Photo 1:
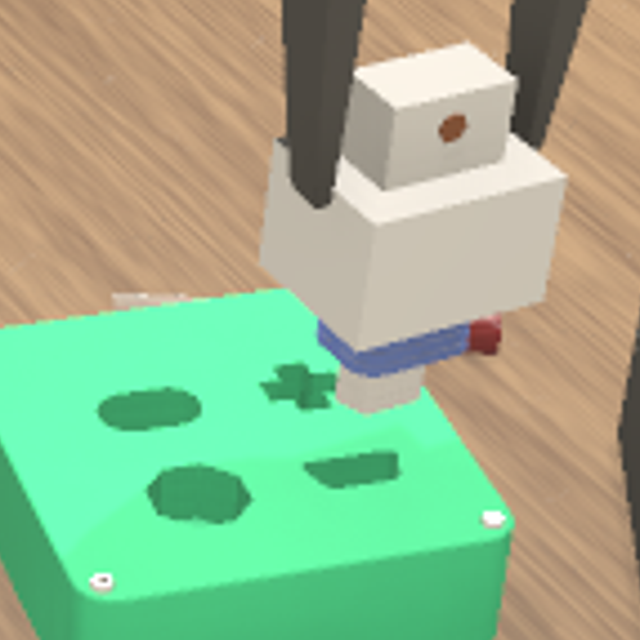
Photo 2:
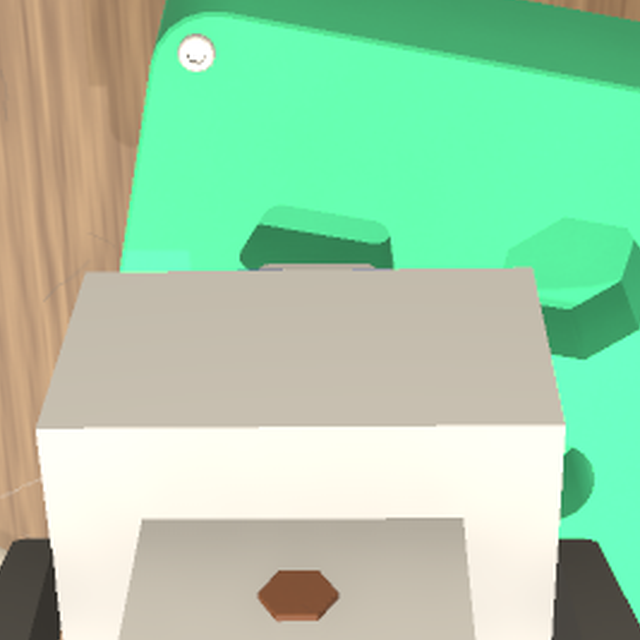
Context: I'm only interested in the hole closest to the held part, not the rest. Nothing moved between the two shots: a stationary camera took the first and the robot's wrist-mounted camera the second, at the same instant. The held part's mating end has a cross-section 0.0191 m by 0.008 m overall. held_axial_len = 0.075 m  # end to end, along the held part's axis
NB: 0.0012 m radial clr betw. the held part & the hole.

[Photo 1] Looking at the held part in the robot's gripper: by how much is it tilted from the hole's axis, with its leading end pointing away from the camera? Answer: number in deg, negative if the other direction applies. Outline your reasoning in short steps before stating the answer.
Leading end at (381, 398)
50 mm back along its center line: (414, 189)
If it were straight, that would be at (409, 190)
The difference has a component of 2.2 px farther from the camera
At about 2.66 px/mm, that's 2.2 / 2.66 = 0.8 mm
Its tail end leans asin(0.8 / 50) = 1° that way, so its leading end points closer to the camera
So: -1
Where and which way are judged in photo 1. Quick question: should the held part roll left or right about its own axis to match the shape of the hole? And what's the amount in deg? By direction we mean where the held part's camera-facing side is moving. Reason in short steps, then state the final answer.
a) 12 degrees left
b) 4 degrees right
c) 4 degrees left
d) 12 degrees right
Across its leading end, its midline runs from (346, 408) to (417, 388)
Matched to the hole, that would run from (341, 403) to (421, 393)
So it's rolled about 12° right
So: a
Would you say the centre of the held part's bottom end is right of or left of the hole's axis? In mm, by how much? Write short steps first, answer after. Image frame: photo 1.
Leading end at (381, 398), hole at (355, 470)
Gap along the axis ≈ 21.2 mm
Pushed straight in, it lands at (370, 481)
Its miss has a component of 16.4 px right
Scale that way ≈ 4.8 px/mm
Offset = 16.4 / 4.8 = 3.4 mm
So: right, 3.4 mm
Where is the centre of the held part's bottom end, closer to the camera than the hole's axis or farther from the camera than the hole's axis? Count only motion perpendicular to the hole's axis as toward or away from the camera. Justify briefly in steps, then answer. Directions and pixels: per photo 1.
Photo 1: leading end at (381, 398), hole at (355, 470)
Photo 2: leading end at (317, 291), hole at (322, 247)
Let g be the gap along the axis, d the offset away from photo 1's camera, and s the offset to the right in photo 1
s ≈ 3.4 mm
In photo 1 it looks 15.2 mm out along the axis: 0.81 g + 0.59 d = 15.2
In photo 2 it looks -0.7 mm across the axis (right is positive): -0.62 d - 0.79 s = -0.7
Solving: g = 21.1 mm, d = -3.2 mm
So: closer
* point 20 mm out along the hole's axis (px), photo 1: (365, 392)
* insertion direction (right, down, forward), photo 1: [-0.03, 0.77, 0.63]
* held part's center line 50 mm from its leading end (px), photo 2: (306, 542)
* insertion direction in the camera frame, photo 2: [0.00, -0.50, 0.87]
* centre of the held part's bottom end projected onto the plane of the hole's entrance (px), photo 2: (316, 216)
